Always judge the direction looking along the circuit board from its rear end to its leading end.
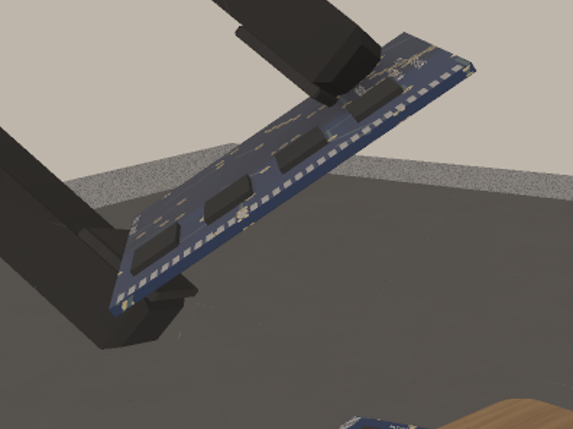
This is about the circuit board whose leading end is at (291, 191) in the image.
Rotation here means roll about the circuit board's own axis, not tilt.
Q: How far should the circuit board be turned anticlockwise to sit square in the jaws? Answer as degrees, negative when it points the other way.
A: -17
